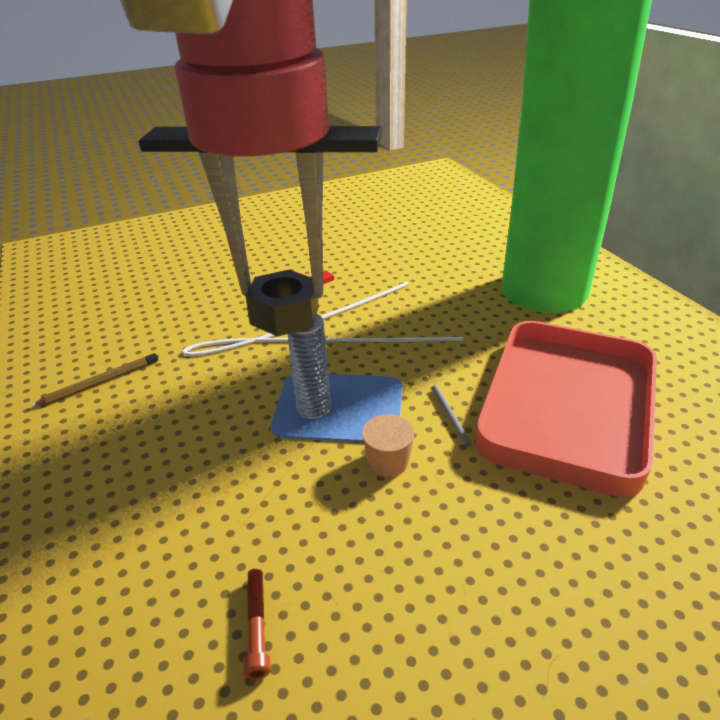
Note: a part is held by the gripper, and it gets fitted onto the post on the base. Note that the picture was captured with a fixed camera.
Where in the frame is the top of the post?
(304, 321)

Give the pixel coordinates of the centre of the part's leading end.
(284, 316)

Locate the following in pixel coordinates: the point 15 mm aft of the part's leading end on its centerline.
(282, 295)

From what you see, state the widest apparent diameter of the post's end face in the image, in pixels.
35

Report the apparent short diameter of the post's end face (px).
20

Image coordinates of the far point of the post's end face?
(303, 311)

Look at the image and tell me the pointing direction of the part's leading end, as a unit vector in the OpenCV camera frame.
[0.02, 0.79, 0.61]

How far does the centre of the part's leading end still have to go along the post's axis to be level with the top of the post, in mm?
2.8 mm

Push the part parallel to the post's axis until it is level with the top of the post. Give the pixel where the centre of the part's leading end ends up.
(285, 320)

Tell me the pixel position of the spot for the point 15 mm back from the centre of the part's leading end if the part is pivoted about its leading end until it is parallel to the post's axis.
(282, 295)

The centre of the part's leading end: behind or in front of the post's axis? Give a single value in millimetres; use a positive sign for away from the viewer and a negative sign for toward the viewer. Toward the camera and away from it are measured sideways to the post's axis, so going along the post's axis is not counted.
+3.5

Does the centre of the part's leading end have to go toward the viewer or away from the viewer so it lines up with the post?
Toward
